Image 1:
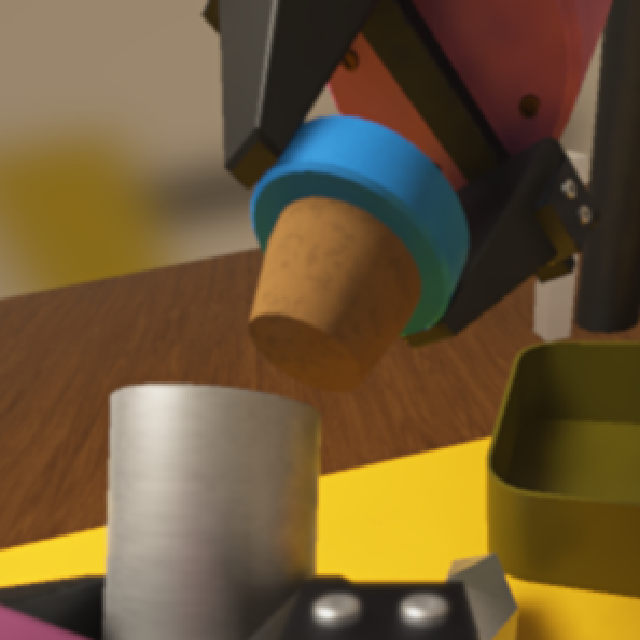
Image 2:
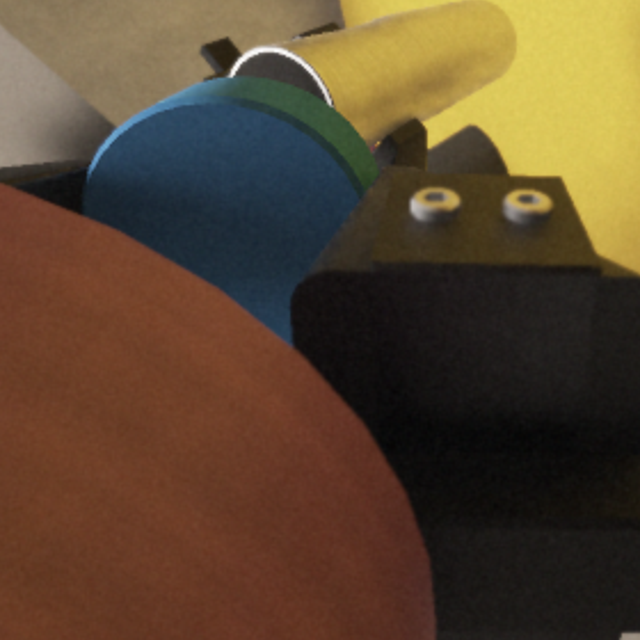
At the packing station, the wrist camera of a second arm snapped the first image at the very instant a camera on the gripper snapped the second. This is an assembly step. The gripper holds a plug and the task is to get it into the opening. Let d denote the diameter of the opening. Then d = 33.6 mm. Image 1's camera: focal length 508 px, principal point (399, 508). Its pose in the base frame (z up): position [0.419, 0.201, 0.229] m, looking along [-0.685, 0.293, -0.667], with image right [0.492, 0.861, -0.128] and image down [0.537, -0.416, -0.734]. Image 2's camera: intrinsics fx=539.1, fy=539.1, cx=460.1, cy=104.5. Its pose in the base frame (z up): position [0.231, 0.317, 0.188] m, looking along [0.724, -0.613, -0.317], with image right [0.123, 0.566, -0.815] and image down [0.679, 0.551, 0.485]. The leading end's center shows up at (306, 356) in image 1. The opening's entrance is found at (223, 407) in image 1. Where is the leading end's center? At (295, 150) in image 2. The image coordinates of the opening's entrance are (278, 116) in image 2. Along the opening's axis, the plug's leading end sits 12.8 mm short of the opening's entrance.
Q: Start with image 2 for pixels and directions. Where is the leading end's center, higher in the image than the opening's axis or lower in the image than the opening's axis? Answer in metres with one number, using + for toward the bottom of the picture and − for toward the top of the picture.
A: 0.009
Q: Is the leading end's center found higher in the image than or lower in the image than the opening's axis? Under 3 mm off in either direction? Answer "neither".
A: Lower
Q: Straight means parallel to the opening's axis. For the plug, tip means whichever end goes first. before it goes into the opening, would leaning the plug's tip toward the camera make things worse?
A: no
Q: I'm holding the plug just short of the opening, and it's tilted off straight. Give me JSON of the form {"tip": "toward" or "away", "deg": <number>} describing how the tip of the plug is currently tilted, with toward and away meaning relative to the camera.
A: {"tip": "away", "deg": 22}
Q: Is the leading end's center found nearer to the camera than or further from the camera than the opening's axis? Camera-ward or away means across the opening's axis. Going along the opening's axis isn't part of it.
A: Nearer
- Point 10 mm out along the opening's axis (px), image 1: (225, 354)
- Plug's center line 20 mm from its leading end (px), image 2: (265, 189)
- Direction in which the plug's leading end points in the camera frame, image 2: [-0.01, -0.28, 0.96]
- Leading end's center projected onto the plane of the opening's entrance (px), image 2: (330, 133)
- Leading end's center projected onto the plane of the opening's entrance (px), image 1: (303, 418)
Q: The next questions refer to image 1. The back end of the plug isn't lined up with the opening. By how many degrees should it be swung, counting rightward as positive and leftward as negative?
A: -22°
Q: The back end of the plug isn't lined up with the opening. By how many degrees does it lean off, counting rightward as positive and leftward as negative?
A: +22°
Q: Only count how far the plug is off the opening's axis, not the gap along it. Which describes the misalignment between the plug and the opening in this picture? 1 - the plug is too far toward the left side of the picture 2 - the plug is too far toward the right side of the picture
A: 2
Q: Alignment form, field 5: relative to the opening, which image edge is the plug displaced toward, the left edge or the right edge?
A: Right edge
